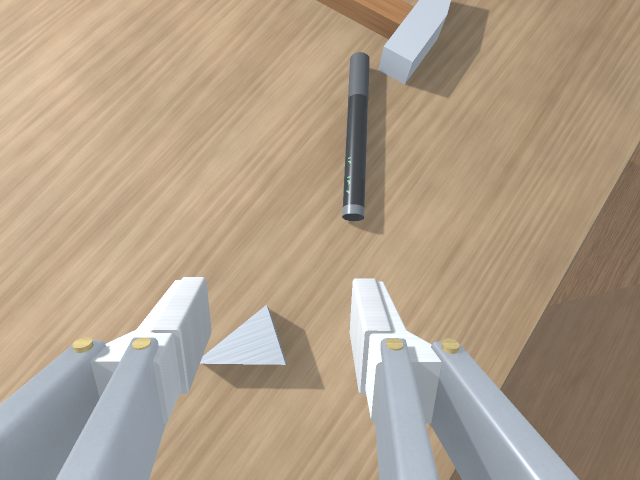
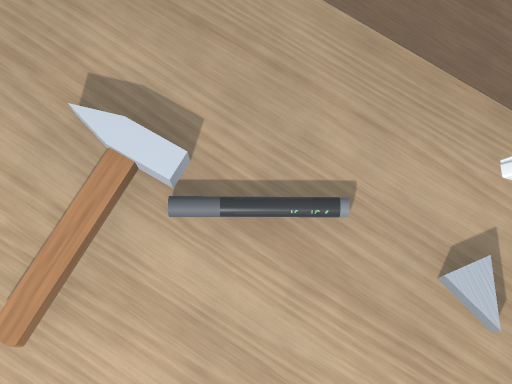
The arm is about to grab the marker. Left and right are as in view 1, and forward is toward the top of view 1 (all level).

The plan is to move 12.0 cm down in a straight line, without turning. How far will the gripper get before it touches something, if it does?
About 10.4 cm
